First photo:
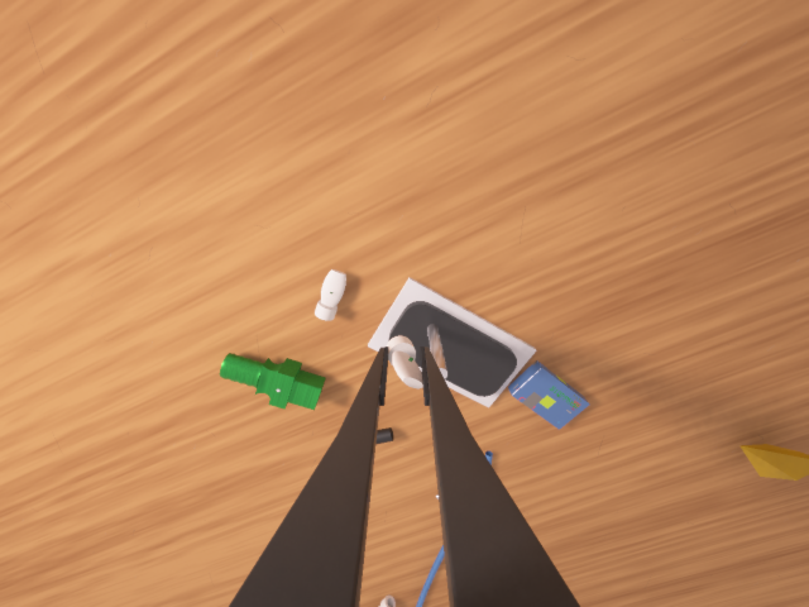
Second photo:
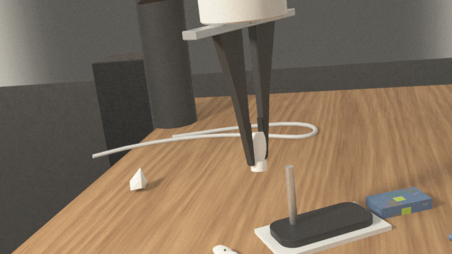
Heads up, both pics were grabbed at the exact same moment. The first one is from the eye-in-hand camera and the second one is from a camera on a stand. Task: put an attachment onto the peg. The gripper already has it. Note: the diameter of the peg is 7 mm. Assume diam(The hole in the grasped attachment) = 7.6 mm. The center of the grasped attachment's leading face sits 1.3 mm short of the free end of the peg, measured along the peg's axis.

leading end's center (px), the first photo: [399, 347]
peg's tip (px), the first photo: [440, 374]
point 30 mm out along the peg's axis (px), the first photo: [448, 414]
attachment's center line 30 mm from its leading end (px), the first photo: [412, 380]
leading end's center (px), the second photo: [259, 170]
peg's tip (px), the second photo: [289, 166]
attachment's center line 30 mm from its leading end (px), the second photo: [258, 134]
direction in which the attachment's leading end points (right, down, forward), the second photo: [0.03, 0.99, 0.11]
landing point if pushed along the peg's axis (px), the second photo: [259, 172]
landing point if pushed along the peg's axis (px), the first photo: [399, 346]

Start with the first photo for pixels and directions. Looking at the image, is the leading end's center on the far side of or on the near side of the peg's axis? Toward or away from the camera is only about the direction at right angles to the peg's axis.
near side

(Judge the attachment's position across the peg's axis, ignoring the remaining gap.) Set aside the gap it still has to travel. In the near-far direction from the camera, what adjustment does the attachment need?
Move it farther from the camera.

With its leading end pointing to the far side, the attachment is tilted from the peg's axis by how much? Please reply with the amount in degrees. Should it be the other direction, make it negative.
2.2

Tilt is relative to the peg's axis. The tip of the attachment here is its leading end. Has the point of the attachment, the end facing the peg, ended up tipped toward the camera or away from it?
Away from it

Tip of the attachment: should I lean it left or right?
Right.

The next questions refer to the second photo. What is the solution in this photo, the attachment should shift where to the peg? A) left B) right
B

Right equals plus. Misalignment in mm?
-24.9 mm
